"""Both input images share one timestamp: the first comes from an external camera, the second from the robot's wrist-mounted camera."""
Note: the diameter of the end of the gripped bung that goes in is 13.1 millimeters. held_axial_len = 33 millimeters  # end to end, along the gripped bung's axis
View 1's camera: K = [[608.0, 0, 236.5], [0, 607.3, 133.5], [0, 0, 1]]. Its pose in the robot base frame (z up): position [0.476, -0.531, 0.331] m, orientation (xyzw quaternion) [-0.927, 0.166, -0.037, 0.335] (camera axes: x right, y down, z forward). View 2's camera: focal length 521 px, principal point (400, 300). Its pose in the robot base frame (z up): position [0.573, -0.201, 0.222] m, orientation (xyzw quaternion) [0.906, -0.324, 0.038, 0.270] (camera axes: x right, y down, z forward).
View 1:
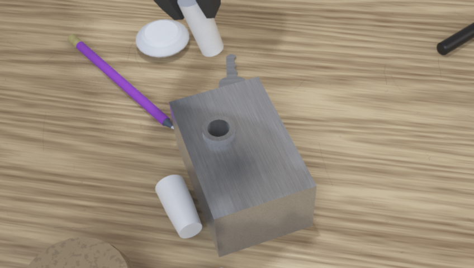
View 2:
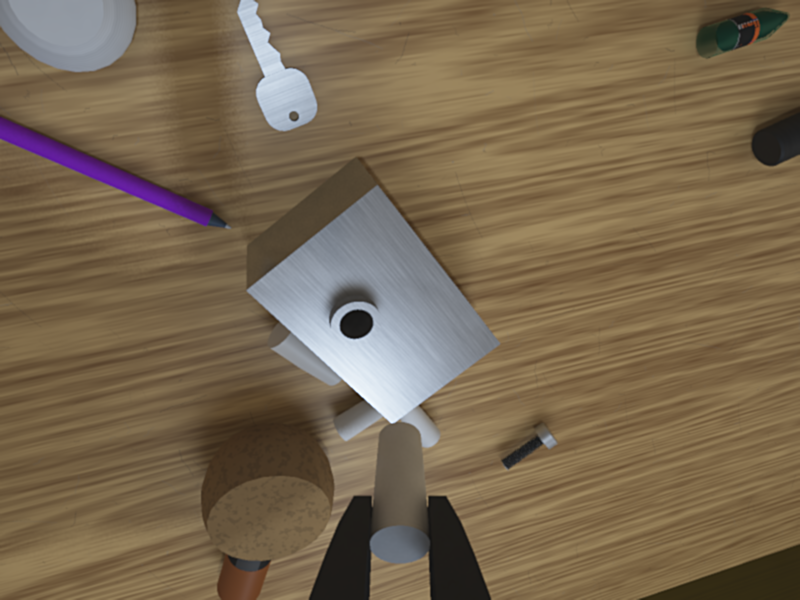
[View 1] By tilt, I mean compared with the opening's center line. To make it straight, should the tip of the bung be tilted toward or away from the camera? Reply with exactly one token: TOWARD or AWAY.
AWAY
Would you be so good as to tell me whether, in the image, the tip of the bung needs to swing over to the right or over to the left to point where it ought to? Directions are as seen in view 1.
It needs to swing 13.8° over to the left.
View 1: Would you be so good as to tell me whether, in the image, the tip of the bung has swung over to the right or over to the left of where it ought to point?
It has swung 13.8° over to the right.
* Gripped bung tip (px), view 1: (212, 48)
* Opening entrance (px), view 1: (218, 128)
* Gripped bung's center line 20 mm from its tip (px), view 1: (200, 19)
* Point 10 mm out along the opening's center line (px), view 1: (217, 117)
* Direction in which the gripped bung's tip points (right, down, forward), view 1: [0.28, 0.64, 0.72]
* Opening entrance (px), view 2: (356, 324)
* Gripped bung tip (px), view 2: (400, 437)
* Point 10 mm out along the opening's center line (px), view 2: (361, 338)
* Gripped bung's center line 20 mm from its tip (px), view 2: (400, 496)
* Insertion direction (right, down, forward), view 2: [-0.24, -0.46, 0.85]
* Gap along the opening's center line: 64.6 mm
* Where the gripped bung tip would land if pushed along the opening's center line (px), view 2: (359, 323)
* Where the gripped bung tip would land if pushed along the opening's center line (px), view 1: (220, 127)
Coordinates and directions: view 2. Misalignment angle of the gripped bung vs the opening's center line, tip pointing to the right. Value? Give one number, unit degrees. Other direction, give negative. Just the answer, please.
+14.1
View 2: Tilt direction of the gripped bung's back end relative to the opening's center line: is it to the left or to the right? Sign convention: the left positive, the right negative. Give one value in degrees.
+14.1
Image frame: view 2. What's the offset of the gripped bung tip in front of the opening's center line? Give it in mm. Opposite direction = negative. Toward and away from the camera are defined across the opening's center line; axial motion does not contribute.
+0.1
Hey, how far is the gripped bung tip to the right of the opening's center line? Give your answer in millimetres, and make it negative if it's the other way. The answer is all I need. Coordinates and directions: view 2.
+1.2
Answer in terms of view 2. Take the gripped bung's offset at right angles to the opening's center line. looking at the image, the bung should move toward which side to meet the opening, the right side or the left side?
the left side
